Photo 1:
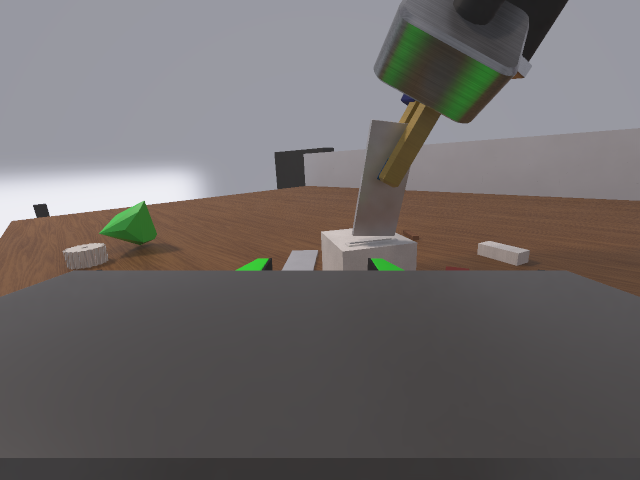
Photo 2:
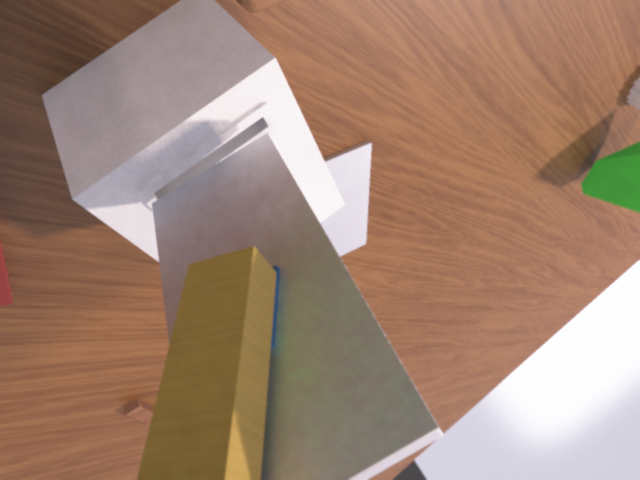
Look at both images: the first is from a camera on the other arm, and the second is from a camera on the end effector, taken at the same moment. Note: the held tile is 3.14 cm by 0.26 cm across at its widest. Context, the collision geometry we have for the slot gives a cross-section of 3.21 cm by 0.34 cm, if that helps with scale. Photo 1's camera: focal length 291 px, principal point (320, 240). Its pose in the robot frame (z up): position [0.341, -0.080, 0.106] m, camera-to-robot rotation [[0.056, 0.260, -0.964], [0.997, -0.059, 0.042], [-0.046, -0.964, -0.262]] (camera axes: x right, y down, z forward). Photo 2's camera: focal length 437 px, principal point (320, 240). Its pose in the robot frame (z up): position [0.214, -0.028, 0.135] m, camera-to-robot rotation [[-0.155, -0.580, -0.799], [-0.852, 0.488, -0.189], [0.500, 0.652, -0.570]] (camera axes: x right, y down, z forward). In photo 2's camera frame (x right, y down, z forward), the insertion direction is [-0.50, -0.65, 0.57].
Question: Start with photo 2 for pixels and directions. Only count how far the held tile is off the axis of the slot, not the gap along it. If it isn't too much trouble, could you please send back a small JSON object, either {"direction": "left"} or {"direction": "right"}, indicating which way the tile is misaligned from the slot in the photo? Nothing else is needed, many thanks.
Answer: {"direction": "left"}

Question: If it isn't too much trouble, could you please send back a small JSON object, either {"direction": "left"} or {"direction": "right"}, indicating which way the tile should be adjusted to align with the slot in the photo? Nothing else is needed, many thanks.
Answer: {"direction": "right"}

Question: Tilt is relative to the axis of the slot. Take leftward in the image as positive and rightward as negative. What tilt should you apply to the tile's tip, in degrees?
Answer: 7°

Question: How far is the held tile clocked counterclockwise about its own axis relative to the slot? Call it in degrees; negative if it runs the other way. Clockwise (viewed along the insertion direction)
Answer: 0

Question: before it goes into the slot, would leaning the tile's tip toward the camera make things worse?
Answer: no
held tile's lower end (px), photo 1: (373, 235)
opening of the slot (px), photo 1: (371, 241)
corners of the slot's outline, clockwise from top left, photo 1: (348, 242), (391, 238), (393, 239), (350, 244)
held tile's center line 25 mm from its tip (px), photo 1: (380, 200)
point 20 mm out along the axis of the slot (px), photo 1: (371, 212)
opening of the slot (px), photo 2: (211, 160)
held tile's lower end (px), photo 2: (212, 171)
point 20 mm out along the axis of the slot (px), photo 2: (244, 211)
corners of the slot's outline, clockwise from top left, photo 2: (151, 195), (263, 116), (268, 126), (160, 203)
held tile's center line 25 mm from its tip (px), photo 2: (234, 237)
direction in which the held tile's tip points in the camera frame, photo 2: [-0.34, -0.62, 0.71]
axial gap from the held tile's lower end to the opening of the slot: 4.1 mm
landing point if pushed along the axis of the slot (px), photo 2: (206, 161)
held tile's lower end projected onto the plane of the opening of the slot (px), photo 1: (373, 241)
